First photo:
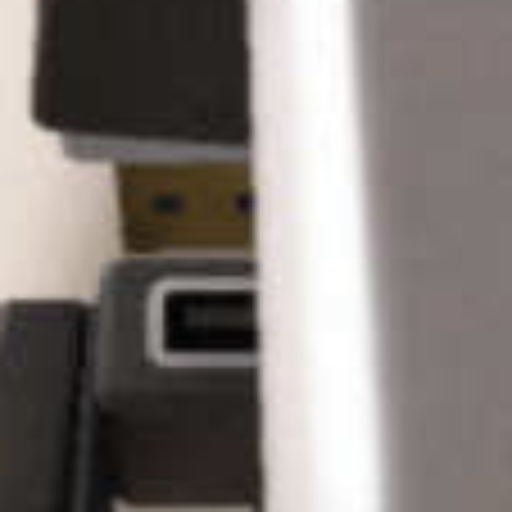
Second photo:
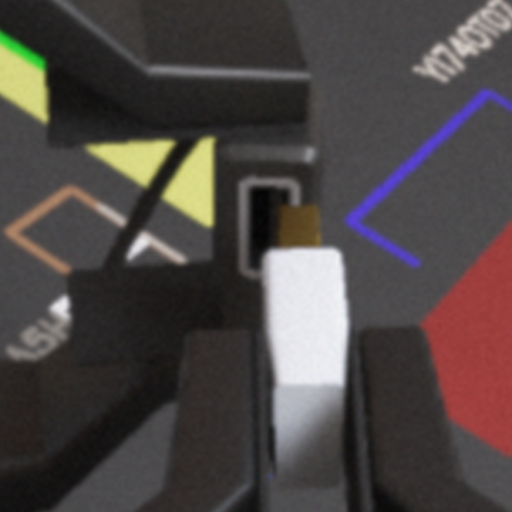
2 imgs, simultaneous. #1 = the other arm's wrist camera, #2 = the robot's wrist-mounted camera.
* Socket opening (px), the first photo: (253, 322)
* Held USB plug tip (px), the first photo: (211, 226)
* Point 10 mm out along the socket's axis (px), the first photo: (252, 244)
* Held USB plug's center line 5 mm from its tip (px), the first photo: (210, 181)
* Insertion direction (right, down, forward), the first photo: [-0.01, 0.49, 0.87]
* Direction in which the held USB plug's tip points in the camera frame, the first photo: [-0.01, 0.52, 0.85]
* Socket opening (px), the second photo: (268, 229)
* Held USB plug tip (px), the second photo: (297, 246)
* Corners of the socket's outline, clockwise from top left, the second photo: (247, 185), (291, 186), (288, 271), (247, 270)
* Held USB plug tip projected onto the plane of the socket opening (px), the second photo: (297, 211)
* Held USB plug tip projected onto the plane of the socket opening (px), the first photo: (213, 280)

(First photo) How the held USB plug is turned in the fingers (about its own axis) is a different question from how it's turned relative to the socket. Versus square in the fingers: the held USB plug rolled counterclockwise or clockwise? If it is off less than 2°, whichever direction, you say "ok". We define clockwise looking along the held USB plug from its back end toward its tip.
ok

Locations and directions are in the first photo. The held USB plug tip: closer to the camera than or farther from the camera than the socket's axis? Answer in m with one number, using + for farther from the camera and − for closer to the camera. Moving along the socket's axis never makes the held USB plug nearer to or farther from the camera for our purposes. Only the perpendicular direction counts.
0.003

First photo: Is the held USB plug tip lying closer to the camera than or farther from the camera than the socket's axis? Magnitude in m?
0.003 m farther

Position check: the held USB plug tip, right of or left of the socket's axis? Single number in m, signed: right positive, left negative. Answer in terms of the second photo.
0.003

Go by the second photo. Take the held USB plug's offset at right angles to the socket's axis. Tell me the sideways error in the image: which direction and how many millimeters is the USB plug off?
Right, 3 mm
